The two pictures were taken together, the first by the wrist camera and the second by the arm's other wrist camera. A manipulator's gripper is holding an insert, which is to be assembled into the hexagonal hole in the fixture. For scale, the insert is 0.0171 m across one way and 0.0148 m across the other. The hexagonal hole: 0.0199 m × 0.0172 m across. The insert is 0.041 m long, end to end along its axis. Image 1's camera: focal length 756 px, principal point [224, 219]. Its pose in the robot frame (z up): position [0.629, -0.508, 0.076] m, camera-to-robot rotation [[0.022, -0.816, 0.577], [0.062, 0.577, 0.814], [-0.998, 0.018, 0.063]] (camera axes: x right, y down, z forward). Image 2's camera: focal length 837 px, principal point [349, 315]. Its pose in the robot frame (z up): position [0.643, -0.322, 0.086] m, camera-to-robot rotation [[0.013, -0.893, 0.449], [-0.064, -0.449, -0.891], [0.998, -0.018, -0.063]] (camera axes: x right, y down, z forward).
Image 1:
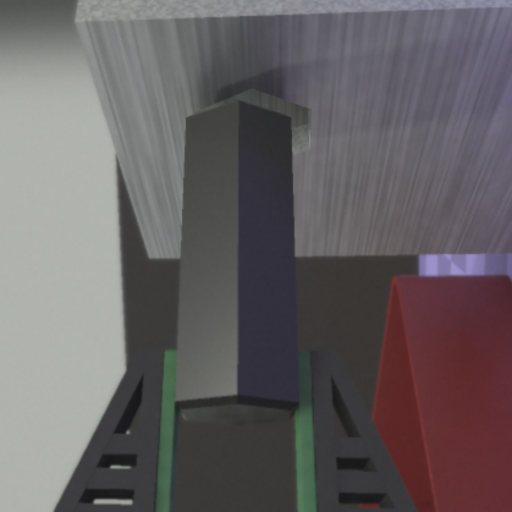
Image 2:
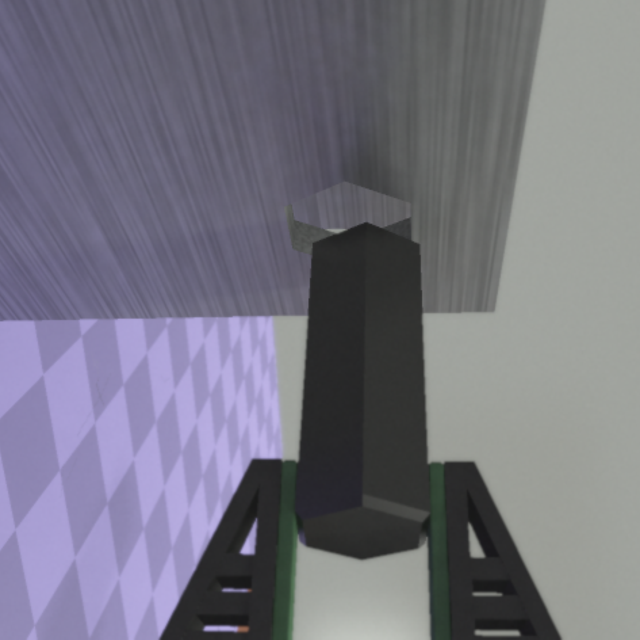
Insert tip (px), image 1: [238, 128]
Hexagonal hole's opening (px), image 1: [253, 131]
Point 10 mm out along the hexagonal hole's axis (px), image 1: [254, 186]
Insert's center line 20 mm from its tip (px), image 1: [237, 255]
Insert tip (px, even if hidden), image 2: [366, 259]
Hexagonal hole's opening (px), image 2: [349, 227]
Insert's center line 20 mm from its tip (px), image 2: [364, 376]
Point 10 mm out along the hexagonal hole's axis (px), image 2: [348, 287]
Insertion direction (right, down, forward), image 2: [0.02, -0.86, 0.51]
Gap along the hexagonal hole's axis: 0.003 m
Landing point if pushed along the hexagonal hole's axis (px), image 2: [366, 244]
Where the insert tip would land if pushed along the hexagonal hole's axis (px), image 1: [238, 114]
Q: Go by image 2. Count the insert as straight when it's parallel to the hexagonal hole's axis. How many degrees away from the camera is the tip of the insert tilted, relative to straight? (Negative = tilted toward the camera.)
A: 7°
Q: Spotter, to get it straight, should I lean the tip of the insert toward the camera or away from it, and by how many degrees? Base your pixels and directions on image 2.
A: Toward the camera, 7°
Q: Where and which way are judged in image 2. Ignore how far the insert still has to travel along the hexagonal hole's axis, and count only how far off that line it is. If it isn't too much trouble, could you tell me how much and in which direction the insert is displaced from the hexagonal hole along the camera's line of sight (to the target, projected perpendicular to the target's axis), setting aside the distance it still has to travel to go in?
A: 4 mm away from the camera
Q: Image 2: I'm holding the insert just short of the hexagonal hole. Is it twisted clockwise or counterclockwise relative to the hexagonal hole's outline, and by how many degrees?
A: Clockwise, 3 degrees.
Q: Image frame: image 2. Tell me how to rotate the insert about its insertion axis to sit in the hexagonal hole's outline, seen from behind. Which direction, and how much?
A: Counterclockwise, 3 degrees
